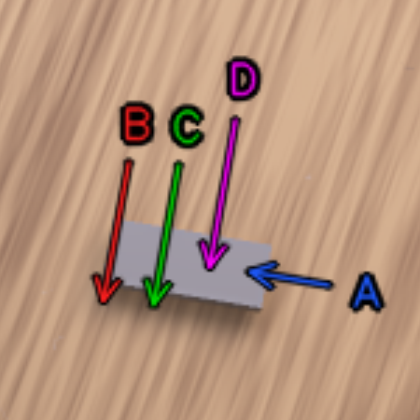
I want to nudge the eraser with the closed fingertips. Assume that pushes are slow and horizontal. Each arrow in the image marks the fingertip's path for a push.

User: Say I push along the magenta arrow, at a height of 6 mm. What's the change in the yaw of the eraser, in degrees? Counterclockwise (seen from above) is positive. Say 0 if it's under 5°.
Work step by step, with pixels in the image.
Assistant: The push goes from (235, 119) to (209, 266).
In the image, it goes mostly down.
The center of mass is at (187, 265).
The push's line passes right of the center of mass.
Pushing down, right of the center of mass, turns it clockwise.
Answer: -28
